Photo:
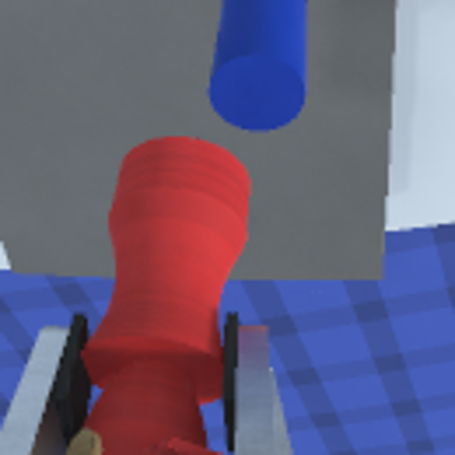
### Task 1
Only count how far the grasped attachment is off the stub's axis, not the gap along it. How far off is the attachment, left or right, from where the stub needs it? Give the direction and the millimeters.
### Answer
10 mm left
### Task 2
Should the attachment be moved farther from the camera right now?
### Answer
No
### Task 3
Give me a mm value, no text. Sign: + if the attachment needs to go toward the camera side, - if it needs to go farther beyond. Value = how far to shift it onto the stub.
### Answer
20
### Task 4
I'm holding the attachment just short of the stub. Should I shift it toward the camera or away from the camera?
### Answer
I should shift it toward the camera.
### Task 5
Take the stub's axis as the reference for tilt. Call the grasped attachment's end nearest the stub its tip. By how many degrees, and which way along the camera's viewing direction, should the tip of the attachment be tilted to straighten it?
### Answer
7° away from the camera
